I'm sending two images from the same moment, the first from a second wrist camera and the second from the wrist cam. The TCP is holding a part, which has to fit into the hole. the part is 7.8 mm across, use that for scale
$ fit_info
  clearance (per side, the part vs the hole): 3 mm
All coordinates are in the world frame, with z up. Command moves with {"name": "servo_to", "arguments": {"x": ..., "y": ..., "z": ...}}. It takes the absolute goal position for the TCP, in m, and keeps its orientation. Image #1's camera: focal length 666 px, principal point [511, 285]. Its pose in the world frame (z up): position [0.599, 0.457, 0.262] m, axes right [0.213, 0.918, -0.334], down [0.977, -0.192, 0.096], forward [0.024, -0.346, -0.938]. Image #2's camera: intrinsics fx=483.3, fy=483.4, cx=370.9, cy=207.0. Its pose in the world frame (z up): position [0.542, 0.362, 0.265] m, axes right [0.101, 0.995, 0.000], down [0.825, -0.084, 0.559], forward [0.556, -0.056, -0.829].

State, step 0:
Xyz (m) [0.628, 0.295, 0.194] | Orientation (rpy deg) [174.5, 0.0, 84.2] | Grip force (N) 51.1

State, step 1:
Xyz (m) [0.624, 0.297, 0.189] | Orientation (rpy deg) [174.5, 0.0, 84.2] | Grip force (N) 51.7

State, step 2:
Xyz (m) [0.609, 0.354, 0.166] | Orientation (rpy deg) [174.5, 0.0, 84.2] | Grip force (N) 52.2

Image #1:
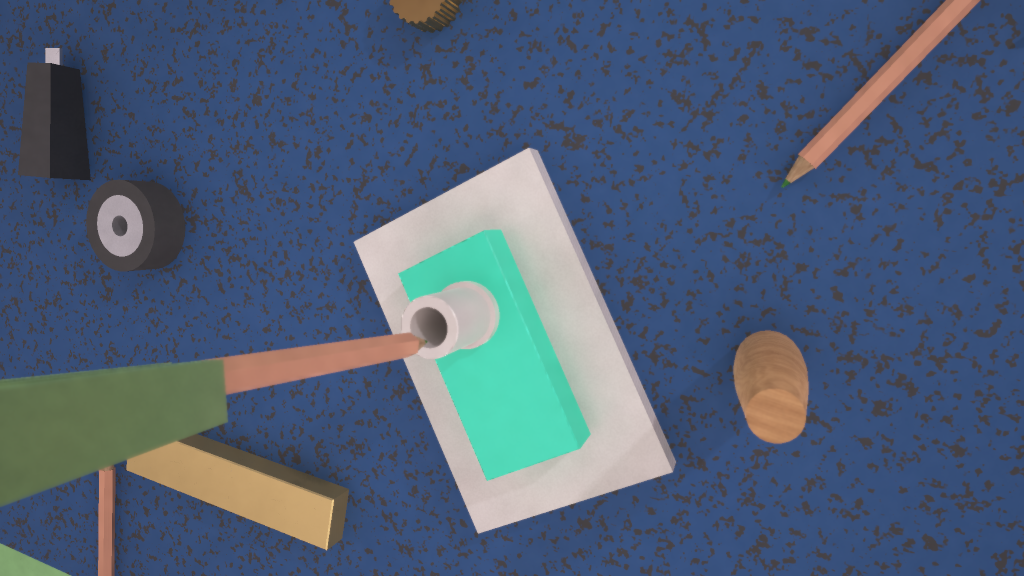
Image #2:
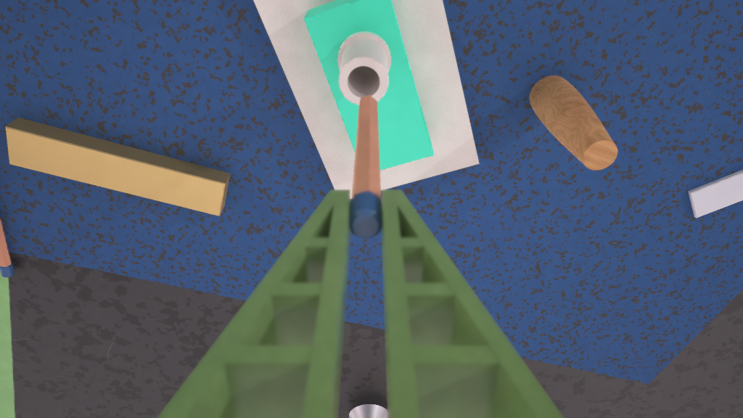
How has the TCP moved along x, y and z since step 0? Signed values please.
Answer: [-0.019, 0.059, -0.028]
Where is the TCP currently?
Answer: [0.609, 0.354, 0.166]
